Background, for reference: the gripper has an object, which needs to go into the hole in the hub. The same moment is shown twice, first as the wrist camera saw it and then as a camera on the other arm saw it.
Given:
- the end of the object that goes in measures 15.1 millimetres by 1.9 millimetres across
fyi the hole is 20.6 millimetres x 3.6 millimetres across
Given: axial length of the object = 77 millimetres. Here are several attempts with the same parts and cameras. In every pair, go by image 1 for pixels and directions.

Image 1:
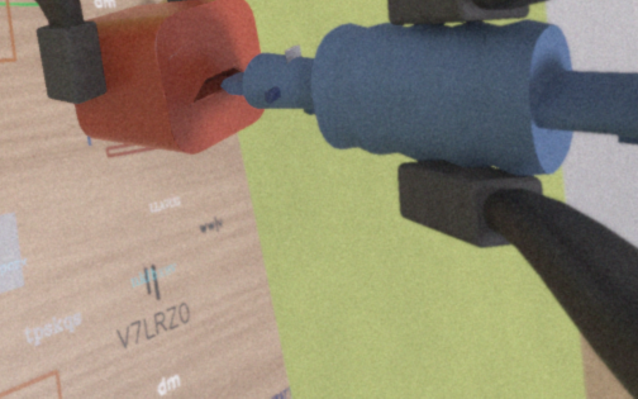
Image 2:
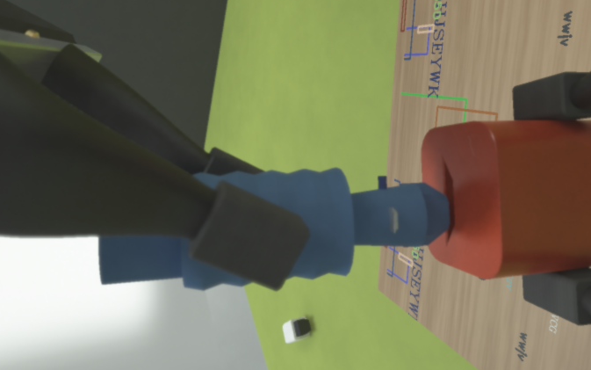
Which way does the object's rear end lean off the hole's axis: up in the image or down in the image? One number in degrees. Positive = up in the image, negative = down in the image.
-2
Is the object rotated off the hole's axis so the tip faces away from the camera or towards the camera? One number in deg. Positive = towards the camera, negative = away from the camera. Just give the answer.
1

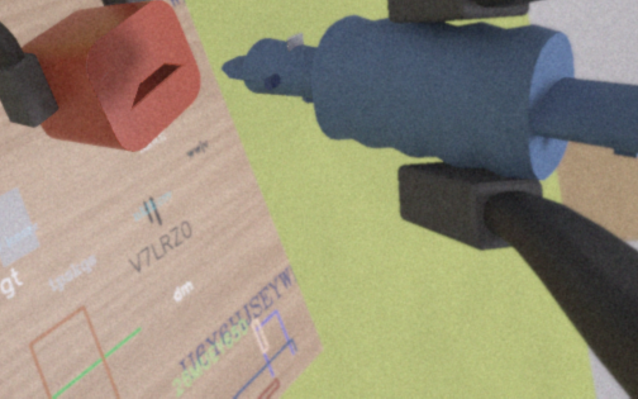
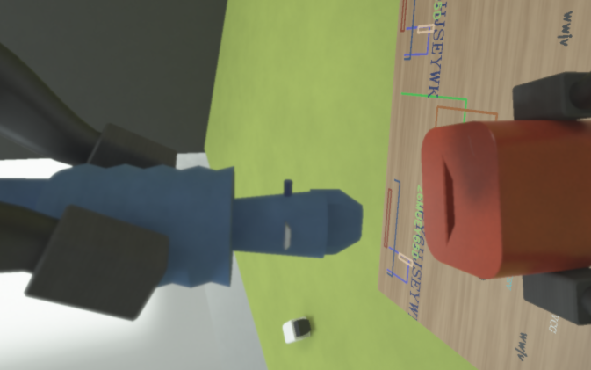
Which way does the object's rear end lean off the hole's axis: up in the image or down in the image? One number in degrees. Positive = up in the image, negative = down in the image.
-7
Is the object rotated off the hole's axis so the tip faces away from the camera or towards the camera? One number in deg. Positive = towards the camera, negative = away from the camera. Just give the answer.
1
